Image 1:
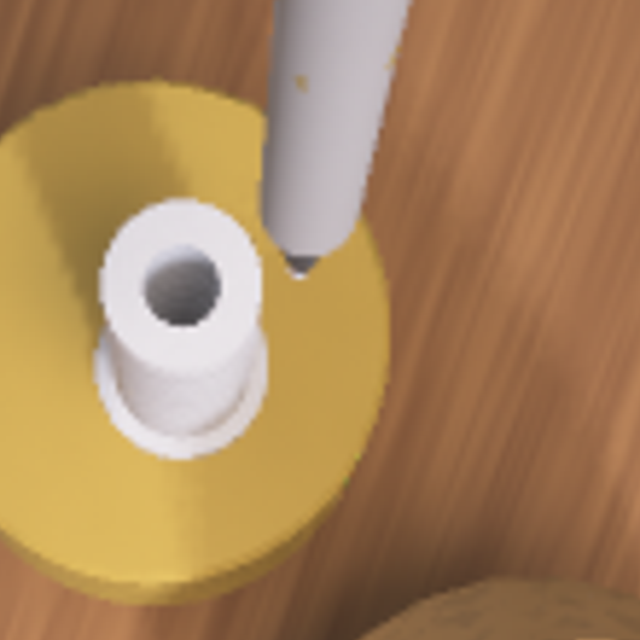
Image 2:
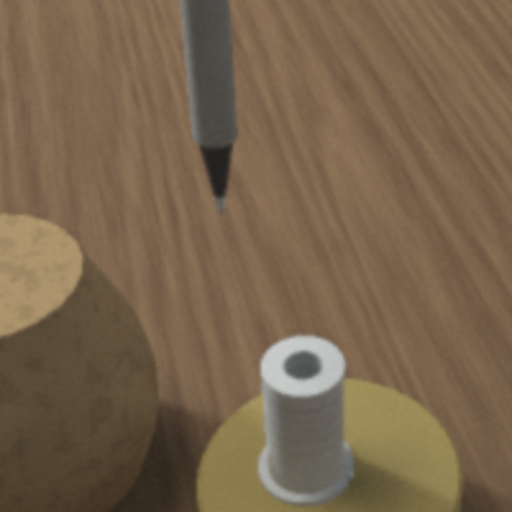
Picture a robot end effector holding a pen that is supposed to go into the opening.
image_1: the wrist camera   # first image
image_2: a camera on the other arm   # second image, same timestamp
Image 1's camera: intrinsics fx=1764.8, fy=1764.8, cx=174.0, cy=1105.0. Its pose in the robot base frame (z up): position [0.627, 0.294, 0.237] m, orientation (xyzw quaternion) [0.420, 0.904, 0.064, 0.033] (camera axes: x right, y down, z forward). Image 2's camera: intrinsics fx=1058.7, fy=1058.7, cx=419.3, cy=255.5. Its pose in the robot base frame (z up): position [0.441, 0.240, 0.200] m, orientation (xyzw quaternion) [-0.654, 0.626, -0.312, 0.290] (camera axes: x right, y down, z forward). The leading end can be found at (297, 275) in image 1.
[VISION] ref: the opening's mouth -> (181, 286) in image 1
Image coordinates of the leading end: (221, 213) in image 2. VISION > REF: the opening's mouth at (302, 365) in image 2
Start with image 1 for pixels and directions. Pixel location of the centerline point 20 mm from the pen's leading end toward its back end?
(312, 182)
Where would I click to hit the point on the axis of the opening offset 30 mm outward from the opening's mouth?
(181, 171)
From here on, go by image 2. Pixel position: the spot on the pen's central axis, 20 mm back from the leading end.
(213, 114)
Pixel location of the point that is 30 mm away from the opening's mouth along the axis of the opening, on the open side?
(298, 244)
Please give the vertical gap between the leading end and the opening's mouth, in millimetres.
35
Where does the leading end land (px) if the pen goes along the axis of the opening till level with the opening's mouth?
(234, 356)
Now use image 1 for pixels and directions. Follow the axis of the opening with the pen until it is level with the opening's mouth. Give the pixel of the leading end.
(275, 387)
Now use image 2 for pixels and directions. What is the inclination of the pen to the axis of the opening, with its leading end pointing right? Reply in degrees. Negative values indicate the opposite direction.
-1
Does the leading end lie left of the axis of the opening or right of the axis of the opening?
Left
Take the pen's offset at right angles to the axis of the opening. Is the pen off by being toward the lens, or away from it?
Away from the lens, 4 mm.
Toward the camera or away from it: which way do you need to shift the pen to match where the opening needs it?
Toward
